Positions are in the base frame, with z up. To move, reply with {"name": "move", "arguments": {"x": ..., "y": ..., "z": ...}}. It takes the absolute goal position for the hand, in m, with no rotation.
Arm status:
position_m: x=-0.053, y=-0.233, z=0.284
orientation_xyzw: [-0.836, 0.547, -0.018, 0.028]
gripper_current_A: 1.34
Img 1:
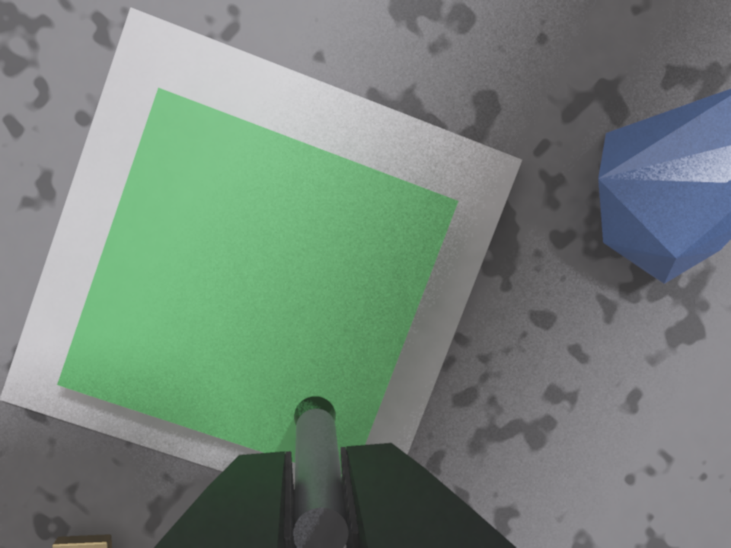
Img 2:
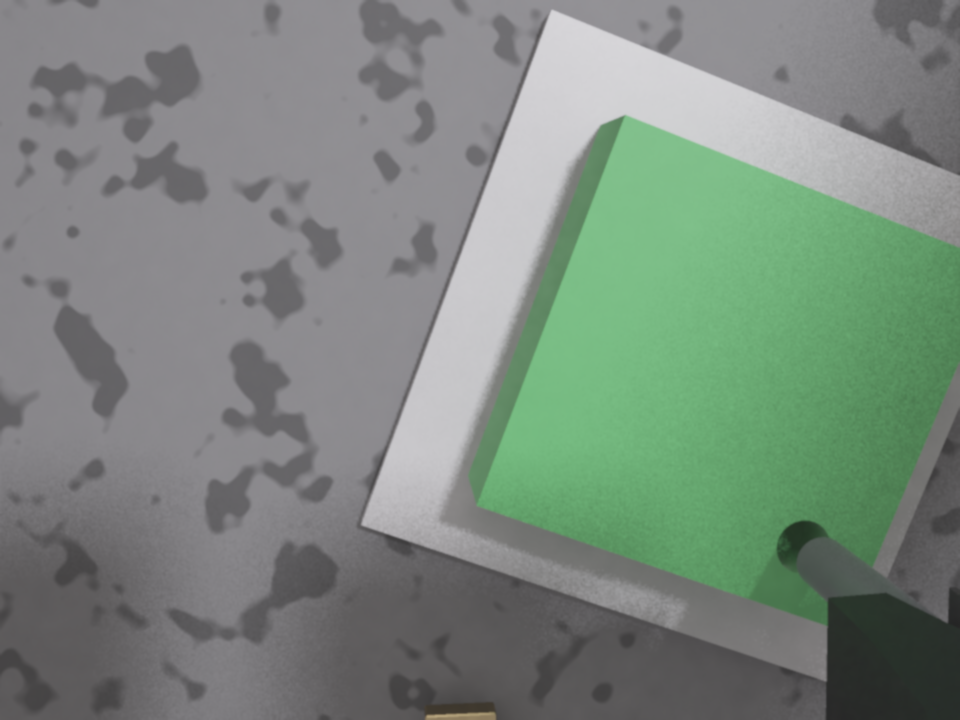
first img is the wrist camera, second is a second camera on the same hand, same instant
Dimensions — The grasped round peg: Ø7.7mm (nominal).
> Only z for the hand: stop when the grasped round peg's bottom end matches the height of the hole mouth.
{"name": "move", "arguments": {"x": -0.053, "y": -0.233, "z": 0.277}}

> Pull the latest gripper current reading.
1.34 A
